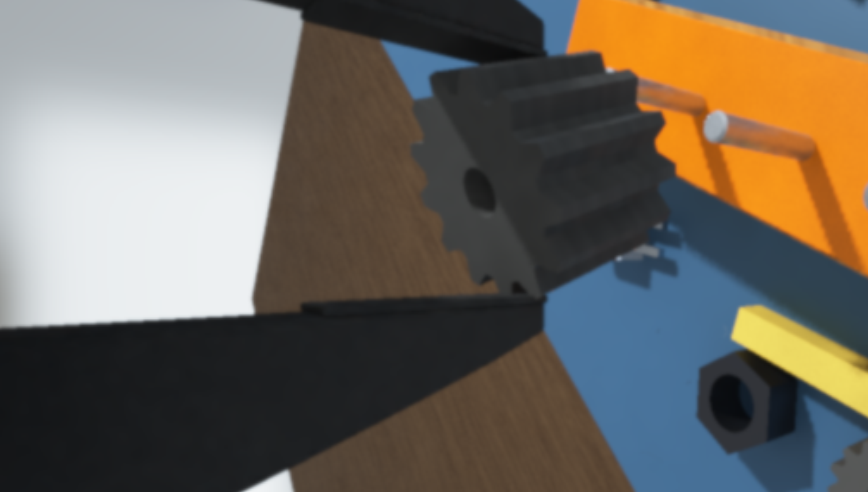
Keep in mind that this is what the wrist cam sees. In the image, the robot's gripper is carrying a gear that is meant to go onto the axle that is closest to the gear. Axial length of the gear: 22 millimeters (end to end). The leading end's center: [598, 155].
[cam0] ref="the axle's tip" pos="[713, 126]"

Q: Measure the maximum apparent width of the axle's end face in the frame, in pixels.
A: 26 px

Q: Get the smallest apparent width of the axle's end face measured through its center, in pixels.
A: 18 px

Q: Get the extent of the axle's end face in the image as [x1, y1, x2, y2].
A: [704, 113, 723, 138]

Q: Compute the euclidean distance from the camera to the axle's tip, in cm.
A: 12.5 cm

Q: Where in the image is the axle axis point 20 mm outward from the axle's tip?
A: [640, 108]

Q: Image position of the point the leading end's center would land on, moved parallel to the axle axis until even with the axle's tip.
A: [735, 176]

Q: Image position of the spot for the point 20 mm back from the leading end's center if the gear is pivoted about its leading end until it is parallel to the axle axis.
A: [476, 136]

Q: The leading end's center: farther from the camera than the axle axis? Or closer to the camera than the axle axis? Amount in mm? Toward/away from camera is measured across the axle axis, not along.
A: Closer, 9 mm

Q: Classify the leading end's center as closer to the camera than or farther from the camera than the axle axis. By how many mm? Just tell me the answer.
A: Closer, 9 mm

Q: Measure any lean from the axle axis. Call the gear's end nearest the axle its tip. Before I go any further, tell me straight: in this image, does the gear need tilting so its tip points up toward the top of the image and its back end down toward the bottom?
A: No

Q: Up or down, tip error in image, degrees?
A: Up 19°

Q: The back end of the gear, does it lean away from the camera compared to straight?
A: No

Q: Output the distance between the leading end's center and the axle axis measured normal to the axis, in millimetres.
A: 13 mm
